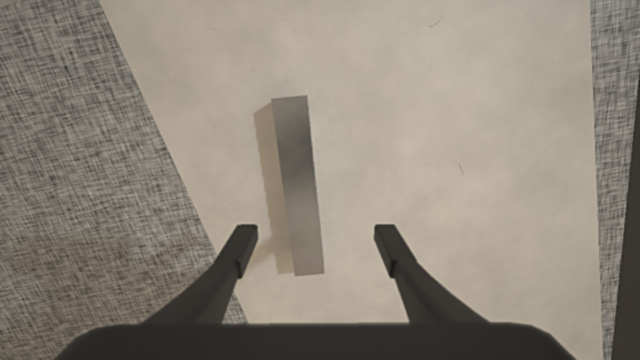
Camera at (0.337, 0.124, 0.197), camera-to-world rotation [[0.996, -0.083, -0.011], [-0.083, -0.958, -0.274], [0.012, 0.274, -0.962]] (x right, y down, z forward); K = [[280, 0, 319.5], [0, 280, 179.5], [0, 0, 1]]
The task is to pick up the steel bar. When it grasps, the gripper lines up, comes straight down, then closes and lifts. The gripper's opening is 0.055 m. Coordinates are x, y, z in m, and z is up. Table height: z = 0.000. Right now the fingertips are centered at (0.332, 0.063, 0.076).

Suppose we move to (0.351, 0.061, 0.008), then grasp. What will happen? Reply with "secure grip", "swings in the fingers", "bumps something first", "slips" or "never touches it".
bumps something first
